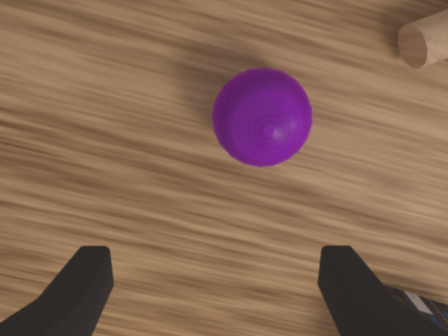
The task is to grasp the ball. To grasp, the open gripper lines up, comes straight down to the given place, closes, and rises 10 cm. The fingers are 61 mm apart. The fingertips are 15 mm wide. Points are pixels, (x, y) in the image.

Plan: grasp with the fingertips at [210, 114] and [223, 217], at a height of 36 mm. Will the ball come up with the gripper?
No.
